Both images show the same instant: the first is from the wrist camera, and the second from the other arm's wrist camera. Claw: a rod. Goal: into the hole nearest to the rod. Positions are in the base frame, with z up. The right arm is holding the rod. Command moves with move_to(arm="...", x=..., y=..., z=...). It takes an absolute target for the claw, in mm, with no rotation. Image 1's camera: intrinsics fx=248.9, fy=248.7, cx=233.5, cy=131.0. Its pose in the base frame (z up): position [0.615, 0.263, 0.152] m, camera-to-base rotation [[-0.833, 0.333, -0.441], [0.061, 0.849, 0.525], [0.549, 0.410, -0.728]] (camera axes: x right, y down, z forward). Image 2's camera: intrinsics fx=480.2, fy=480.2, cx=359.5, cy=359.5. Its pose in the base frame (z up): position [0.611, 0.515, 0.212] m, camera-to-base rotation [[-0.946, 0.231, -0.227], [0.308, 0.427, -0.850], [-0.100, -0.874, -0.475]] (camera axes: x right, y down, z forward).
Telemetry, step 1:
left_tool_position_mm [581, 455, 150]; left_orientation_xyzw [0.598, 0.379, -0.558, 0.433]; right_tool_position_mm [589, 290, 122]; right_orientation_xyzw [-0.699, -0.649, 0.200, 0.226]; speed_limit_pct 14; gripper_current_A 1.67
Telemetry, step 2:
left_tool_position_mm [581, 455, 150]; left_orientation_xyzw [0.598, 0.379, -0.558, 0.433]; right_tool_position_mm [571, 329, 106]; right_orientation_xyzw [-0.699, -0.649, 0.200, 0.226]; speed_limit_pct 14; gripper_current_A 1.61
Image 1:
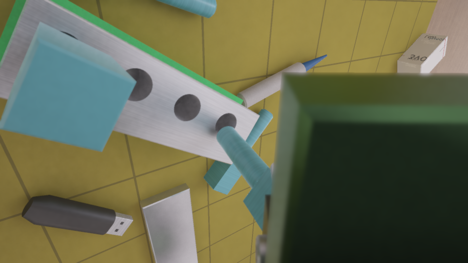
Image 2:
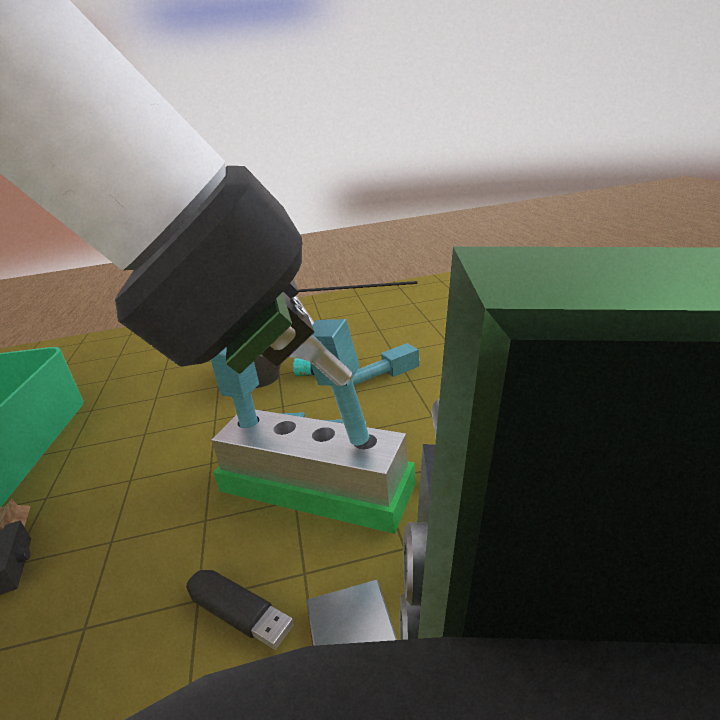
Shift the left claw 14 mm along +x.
move_to(arm="left", x=595, y=455, z=150)
